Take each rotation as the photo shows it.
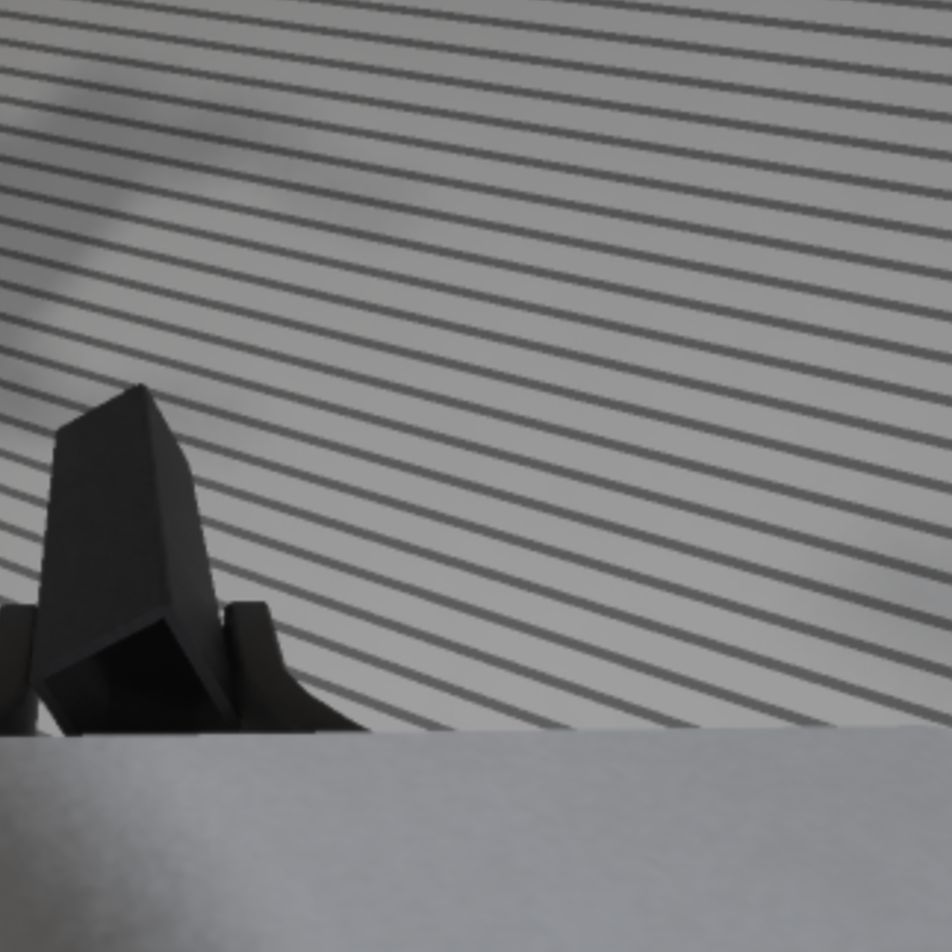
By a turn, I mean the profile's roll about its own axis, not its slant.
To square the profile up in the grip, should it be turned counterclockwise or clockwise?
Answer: Clockwise
